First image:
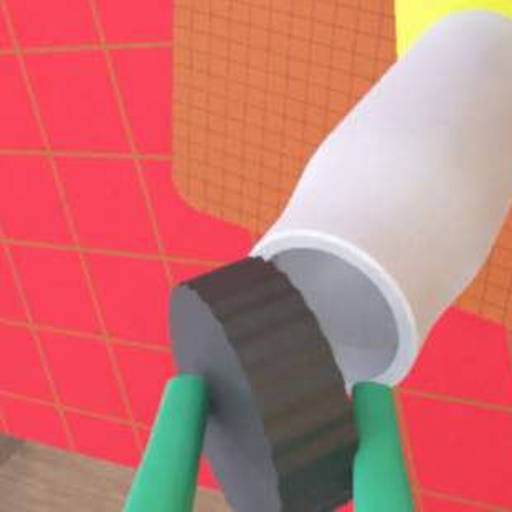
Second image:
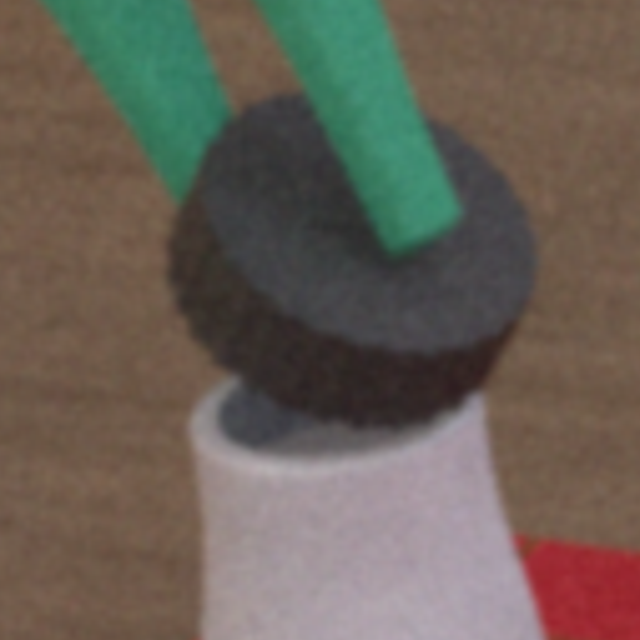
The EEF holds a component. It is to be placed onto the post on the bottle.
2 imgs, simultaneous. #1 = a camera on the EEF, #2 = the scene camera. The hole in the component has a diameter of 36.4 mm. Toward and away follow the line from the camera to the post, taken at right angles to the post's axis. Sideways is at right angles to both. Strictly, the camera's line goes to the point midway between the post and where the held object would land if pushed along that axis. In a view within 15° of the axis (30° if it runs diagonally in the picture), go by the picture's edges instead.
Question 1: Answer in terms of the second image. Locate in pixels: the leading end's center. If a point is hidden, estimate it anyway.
(334, 295)
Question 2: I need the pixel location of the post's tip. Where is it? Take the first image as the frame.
(323, 316)
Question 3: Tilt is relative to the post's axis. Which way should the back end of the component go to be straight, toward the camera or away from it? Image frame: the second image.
Away from the camera, by 25°.
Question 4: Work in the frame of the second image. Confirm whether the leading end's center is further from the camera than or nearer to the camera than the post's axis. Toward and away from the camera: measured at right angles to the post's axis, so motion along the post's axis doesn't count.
further
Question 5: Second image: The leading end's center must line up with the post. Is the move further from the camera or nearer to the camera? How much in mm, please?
1.7 mm nearer
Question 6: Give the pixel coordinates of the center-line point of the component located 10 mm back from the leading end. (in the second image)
(360, 239)
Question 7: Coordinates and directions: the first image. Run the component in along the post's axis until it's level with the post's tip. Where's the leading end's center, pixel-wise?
(323, 327)
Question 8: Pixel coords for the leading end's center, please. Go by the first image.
(292, 375)
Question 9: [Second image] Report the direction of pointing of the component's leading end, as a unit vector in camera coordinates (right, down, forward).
[-0.33, 0.70, 0.63]
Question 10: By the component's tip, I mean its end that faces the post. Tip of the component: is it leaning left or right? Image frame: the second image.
Left.
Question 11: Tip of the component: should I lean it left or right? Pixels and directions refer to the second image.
Right.
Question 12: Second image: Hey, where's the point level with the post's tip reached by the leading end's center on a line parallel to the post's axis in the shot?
(348, 394)
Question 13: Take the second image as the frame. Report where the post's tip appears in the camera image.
(334, 402)
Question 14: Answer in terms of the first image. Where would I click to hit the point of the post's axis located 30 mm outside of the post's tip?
(242, 438)
